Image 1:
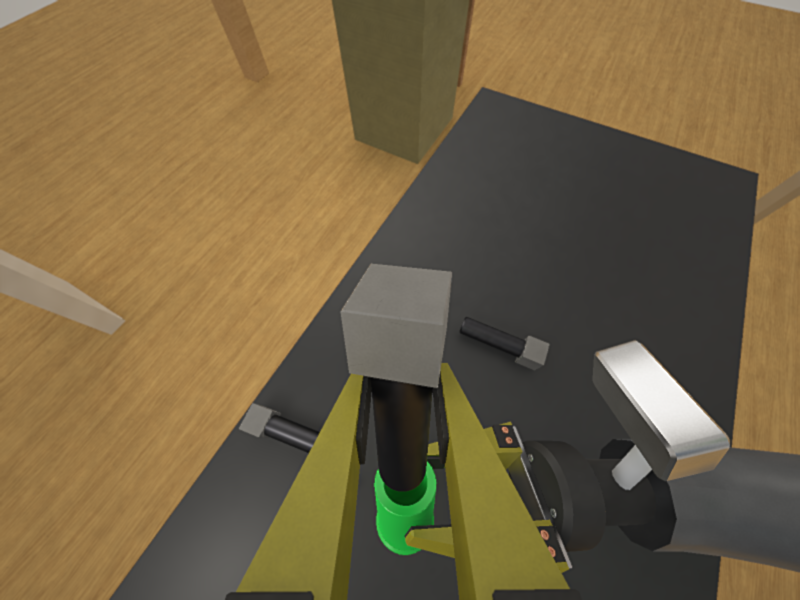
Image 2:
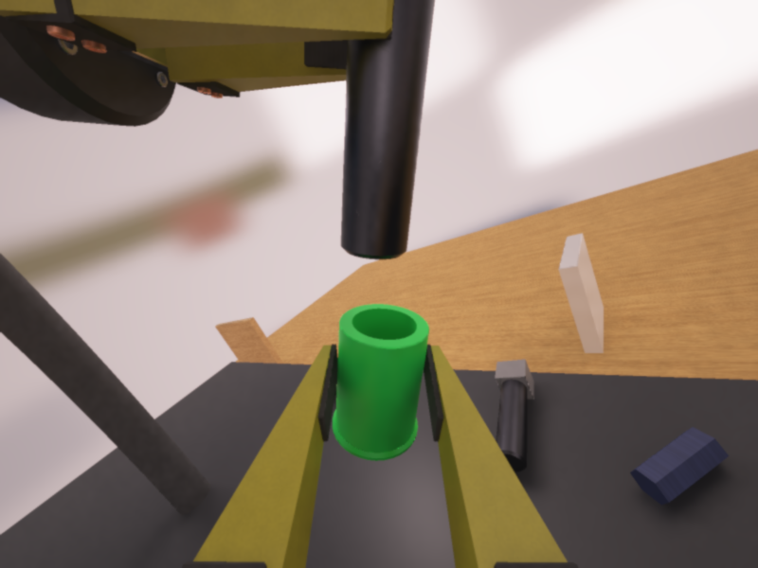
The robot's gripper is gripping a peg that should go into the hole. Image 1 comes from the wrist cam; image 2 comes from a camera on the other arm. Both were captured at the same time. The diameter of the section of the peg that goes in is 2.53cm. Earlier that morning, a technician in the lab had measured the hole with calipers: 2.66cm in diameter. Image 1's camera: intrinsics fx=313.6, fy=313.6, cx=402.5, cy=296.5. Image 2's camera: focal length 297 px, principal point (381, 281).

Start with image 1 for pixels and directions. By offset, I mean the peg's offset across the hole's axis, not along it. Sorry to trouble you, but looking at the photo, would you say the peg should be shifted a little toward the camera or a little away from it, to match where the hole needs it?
away
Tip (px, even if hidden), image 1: (402, 467)
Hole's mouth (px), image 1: (405, 481)
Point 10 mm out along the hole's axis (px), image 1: (405, 472)
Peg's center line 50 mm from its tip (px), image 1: (402, 408)
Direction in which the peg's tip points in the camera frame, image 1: [0.00, 0.83, 0.56]
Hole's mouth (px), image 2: (384, 322)
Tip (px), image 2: (373, 251)
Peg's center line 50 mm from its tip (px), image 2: (384, 102)
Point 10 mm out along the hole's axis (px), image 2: (386, 300)
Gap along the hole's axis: 28.8 mm
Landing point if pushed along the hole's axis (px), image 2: (368, 318)
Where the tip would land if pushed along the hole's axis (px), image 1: (402, 493)
